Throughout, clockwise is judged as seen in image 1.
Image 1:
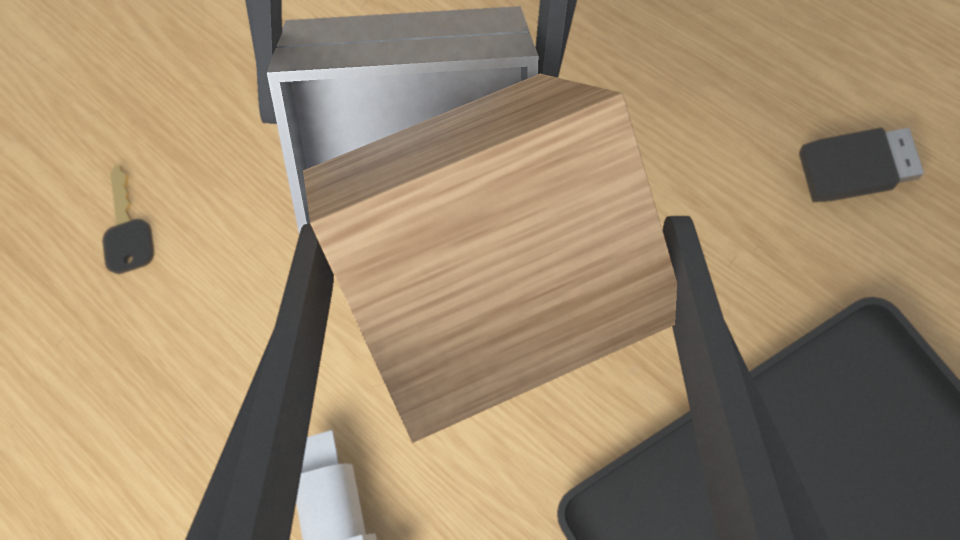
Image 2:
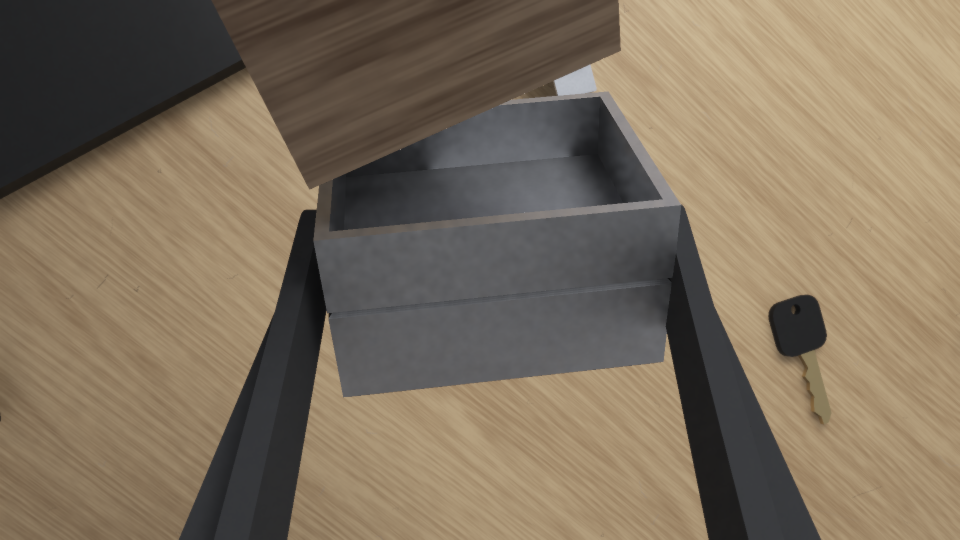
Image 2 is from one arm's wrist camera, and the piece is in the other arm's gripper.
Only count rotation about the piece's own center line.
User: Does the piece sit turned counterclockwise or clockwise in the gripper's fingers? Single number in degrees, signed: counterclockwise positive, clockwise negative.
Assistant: +19
